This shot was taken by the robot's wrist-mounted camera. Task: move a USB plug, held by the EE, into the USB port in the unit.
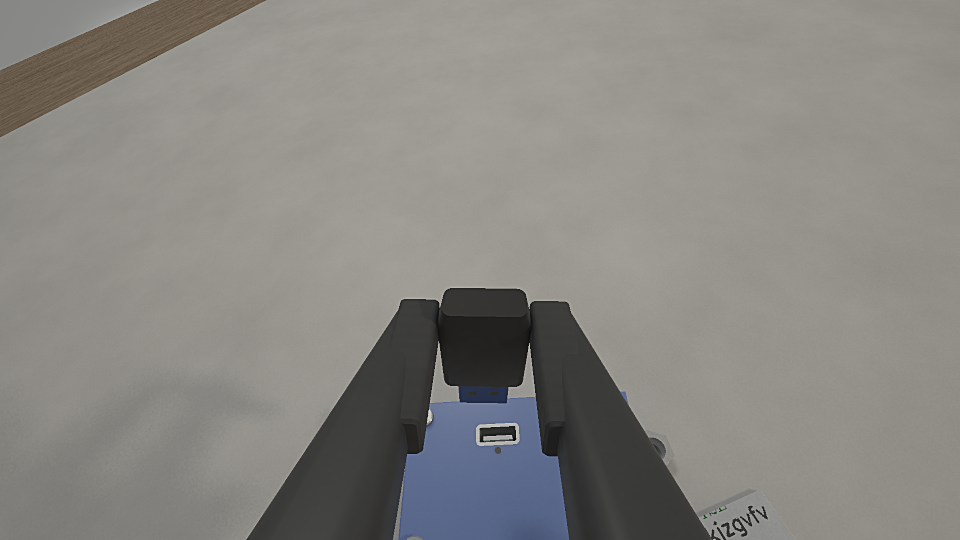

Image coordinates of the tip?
(483,394)

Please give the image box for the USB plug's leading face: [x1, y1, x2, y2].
[459, 386, 507, 403]

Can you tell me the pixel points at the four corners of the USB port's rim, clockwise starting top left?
(479,427), (515,425), (516,440), (479,442)

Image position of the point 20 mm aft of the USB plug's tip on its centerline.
(483,354)

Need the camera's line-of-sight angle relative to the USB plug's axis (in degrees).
25

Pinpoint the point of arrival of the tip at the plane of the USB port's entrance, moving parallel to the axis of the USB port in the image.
(497,443)

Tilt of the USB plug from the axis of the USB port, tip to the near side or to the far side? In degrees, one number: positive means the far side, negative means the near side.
-1

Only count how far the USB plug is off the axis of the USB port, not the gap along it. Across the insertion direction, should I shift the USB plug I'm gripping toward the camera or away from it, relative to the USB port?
I should shift it away from the camera.

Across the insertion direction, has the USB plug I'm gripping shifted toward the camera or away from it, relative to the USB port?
It has shifted toward the camera.

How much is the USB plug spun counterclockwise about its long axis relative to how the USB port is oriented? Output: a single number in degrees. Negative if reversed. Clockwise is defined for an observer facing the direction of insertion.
-2

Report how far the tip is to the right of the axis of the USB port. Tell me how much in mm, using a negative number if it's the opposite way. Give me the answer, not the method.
-1
